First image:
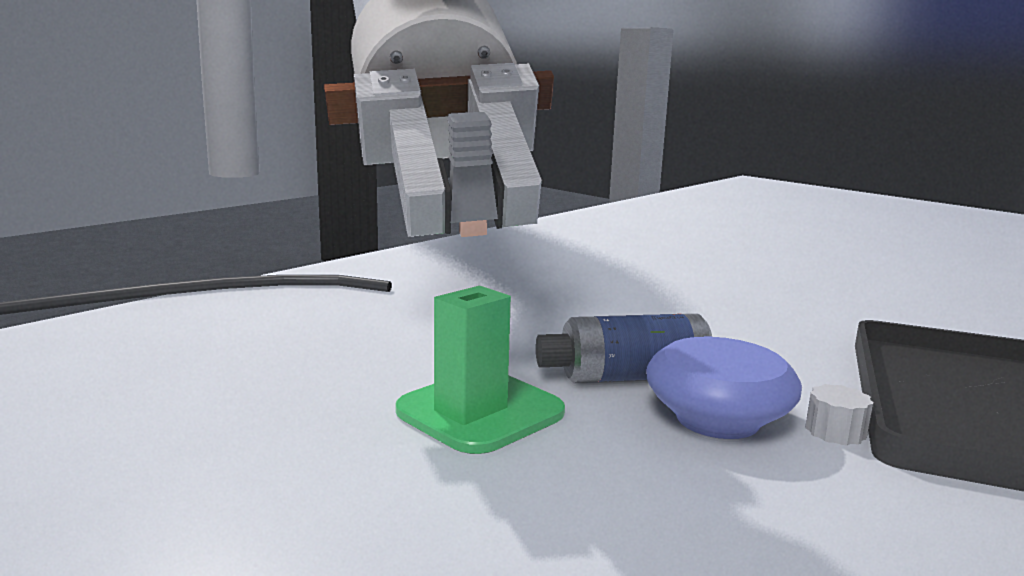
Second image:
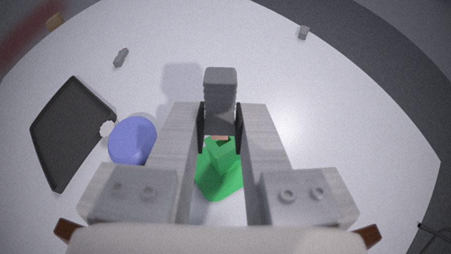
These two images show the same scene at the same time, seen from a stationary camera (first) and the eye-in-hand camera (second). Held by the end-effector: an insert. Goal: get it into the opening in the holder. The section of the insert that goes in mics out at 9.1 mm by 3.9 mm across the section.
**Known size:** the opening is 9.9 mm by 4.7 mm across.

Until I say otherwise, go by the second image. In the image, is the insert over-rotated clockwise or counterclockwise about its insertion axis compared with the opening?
clockwise
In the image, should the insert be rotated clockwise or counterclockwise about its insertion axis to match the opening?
counterclockwise
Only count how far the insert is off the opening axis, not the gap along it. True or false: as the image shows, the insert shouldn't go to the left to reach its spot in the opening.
True
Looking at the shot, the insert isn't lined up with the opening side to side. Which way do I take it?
Right
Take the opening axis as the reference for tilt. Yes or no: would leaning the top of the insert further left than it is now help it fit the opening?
yes
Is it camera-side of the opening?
Yes.
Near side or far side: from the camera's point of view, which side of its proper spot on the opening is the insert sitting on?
Near side
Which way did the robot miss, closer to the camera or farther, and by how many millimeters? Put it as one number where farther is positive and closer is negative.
-7.2 mm
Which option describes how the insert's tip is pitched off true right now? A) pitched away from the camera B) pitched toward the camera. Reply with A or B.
B
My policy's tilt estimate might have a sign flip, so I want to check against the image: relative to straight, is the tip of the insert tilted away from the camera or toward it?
The tip is tilted toward the camera.
